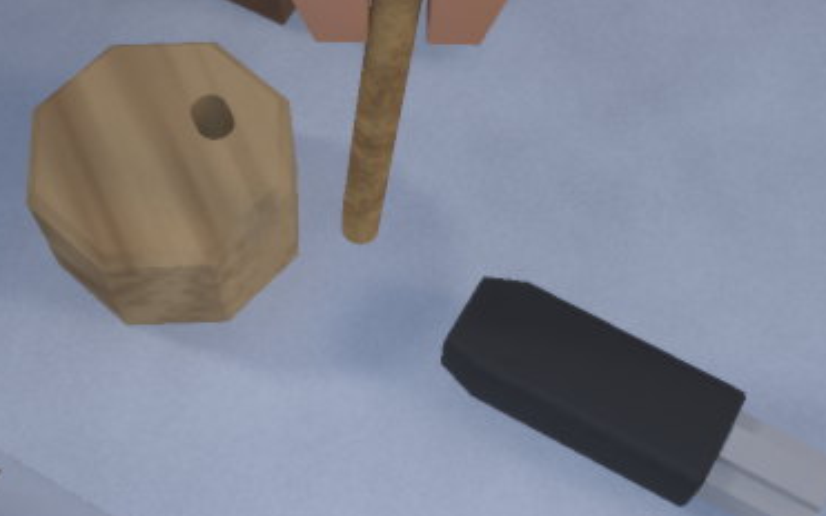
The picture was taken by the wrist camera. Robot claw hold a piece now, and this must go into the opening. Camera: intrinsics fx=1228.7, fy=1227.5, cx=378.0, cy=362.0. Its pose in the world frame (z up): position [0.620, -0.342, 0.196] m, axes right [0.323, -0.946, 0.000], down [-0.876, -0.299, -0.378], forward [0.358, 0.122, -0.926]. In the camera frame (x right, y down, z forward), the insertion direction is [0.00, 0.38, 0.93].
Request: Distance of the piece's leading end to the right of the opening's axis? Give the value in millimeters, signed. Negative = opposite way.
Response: +18
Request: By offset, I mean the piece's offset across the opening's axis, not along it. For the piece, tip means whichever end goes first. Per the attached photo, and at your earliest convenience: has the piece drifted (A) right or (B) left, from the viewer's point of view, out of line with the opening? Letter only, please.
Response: A
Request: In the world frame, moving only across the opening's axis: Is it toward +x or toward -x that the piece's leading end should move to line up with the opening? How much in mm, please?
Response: 11 mm +x
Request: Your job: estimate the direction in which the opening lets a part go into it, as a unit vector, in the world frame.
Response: [0.00, 0.00, -1.00]
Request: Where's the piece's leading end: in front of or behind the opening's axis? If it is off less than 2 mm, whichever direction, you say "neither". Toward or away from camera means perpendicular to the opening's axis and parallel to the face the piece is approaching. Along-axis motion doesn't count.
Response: in front
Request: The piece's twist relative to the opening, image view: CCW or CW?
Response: CW
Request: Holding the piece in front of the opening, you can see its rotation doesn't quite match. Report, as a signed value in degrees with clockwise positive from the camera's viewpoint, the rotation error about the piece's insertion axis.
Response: +26 degrees
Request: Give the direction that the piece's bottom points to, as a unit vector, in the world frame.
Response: [-0.10, 0.07, -0.99]
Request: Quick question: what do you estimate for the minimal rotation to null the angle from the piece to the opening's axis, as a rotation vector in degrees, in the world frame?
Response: [-4, -6, 0]
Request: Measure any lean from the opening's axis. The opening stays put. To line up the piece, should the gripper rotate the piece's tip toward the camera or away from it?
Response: Rotate the tip 3° away from the camera.
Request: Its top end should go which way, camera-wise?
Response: Toward the camera.
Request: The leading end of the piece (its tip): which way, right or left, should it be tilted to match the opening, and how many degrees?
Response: Right, 6°
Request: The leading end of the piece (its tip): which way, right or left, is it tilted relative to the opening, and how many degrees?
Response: Left, 6°
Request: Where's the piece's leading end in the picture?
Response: (360,221)
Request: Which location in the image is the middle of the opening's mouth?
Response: (212,117)
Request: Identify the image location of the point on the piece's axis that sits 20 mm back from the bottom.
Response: (375,128)
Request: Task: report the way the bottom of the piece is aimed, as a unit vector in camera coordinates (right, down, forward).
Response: [-0.10, 0.44, 0.89]
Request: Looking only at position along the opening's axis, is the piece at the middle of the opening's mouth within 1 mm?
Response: no
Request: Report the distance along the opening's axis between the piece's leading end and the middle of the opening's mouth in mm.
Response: 4 mm
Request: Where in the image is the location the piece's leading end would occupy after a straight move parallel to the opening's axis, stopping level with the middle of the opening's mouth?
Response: (360,236)
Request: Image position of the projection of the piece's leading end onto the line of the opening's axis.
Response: (208,99)
